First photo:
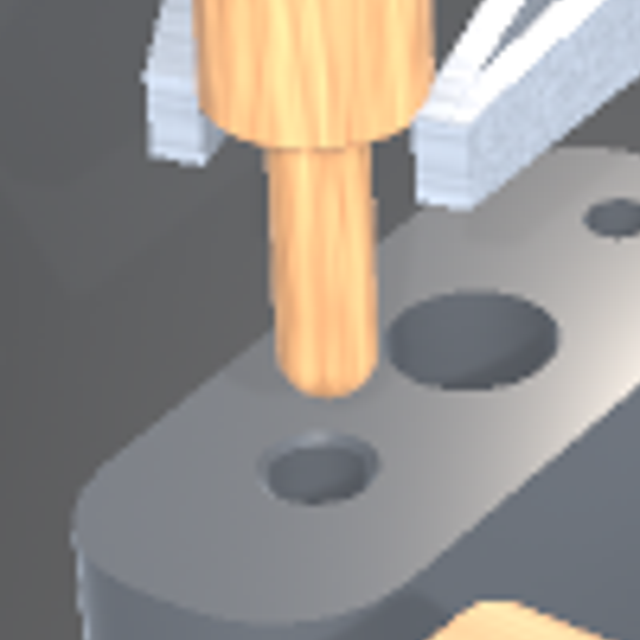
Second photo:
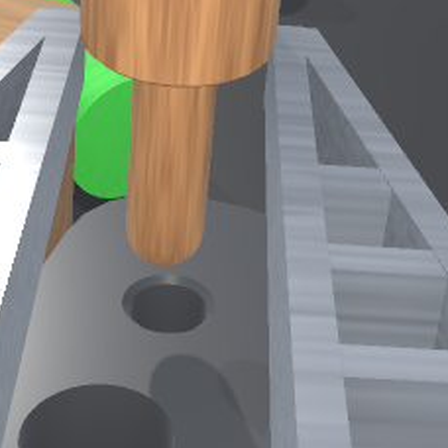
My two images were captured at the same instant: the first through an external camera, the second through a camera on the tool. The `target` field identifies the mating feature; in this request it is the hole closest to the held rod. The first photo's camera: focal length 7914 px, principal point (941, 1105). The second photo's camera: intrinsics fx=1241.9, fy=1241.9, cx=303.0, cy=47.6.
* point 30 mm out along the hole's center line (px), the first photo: (292, 130)
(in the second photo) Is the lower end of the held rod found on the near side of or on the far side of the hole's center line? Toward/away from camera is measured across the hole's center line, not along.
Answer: near side
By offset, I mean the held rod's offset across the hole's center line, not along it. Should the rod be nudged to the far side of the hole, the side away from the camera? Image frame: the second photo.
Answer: Yes
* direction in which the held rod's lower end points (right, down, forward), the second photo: [-0.11, 0.86, 0.50]
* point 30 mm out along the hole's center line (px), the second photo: (188, 42)
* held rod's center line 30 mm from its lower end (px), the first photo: (313, 36)
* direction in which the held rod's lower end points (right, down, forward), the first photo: [-0.01, 0.80, 0.59]
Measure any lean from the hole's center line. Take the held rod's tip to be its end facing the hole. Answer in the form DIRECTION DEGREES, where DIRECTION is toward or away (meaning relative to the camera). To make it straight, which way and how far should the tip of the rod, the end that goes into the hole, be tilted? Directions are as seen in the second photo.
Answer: toward 3
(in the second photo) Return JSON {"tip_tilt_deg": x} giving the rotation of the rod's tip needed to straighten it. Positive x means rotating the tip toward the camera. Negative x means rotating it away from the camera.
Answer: {"tip_tilt_deg": 3}
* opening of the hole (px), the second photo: (168, 302)
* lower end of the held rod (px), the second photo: (163, 256)
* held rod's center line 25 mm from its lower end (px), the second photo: (178, 39)
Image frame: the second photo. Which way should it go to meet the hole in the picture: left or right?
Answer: Right
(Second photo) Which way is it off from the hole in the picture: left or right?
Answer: Left
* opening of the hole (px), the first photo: (318, 467)
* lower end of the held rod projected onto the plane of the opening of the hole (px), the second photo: (159, 309)
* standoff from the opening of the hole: 7 mm
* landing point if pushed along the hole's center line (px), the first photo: (334, 461)
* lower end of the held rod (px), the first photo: (329, 390)
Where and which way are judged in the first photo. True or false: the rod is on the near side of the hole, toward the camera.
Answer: False
